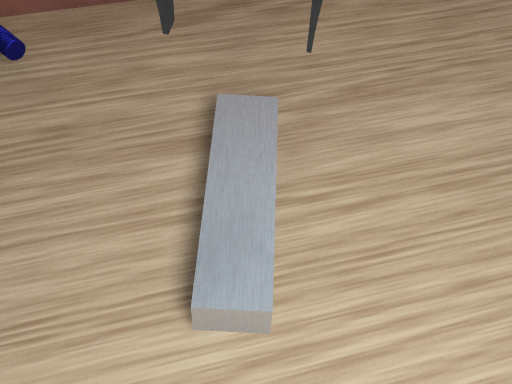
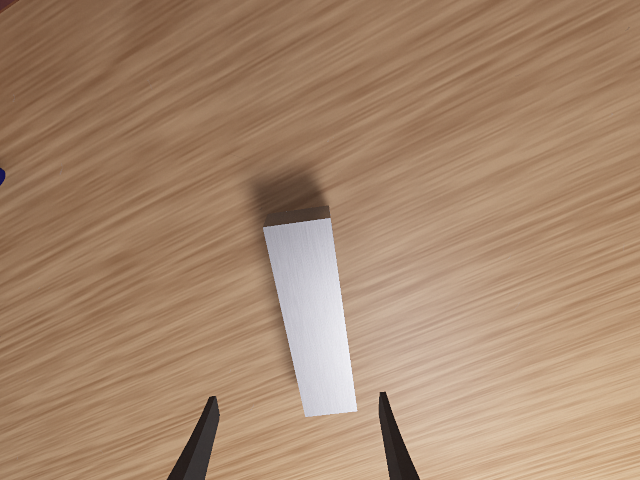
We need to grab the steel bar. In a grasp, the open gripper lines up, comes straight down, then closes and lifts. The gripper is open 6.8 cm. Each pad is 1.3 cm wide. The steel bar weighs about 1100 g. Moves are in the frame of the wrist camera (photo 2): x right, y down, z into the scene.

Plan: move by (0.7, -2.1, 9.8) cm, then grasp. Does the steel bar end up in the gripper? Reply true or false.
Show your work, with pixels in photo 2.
Open fingertips: (268, 310) and (365, 307)
Their height above the table: 0.6 cm
Way in: clear.
The fingers overlap it by 1.7 cm from their tips.
Width at the pads: 4.1 cm
Once gripped, the pads press on it about 5° from head-on.
Weight: about 1100 g
Center of mass: (316, 320), 0.6 cm horizontally from the middle of where it's gripped
The pads can hold that.
Answer: true
